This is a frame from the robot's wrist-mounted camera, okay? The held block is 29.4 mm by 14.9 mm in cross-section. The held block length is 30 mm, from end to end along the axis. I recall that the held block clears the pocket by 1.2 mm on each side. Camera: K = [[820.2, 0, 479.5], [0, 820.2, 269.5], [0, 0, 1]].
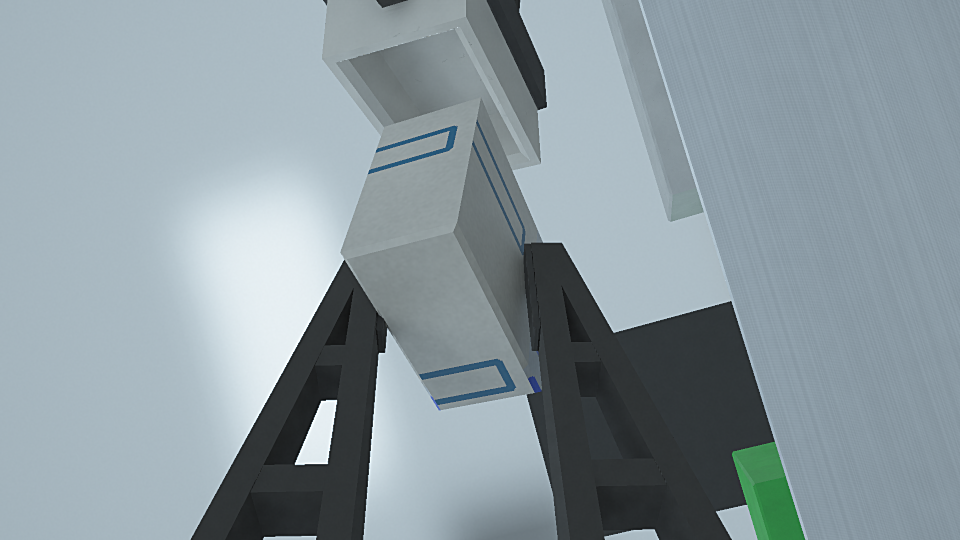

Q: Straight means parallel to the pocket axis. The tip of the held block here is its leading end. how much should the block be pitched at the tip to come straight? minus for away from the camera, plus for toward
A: +20°
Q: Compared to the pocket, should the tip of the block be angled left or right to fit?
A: Left.
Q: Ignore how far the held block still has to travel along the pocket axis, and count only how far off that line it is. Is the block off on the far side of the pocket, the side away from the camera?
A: No
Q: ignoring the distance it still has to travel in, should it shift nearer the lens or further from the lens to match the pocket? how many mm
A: further from the lens, 3 mm
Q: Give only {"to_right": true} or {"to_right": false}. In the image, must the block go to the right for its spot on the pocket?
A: {"to_right": false}
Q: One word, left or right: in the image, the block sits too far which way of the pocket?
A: right
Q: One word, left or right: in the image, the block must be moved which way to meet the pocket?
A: left
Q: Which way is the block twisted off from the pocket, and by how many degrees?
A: Counterclockwise, 2°
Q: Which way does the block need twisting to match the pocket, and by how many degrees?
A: Clockwise, 2°
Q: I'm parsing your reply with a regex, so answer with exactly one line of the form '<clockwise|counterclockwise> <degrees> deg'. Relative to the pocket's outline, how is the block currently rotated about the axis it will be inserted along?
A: counterclockwise 2 deg
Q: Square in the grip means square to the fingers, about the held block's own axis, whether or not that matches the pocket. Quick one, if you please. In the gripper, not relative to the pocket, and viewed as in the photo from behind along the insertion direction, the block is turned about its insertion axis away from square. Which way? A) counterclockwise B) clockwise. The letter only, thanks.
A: A
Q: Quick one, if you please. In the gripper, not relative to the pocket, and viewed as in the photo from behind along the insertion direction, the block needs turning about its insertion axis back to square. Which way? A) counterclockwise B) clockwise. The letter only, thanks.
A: B
